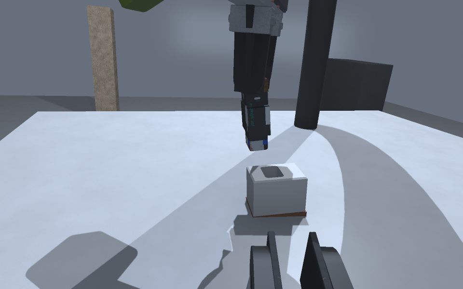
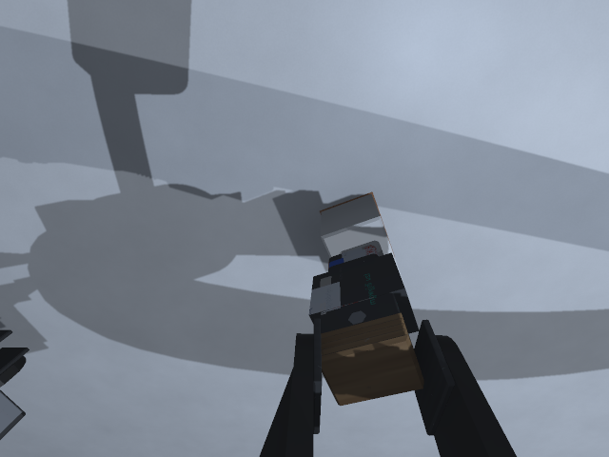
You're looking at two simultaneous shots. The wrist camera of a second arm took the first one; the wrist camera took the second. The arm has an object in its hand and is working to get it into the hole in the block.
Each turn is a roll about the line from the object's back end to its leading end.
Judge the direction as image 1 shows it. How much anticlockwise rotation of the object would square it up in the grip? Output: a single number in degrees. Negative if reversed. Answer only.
-22
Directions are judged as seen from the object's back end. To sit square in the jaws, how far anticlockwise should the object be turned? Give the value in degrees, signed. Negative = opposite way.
-22
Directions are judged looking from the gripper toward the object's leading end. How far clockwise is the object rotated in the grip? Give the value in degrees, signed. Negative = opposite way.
-22
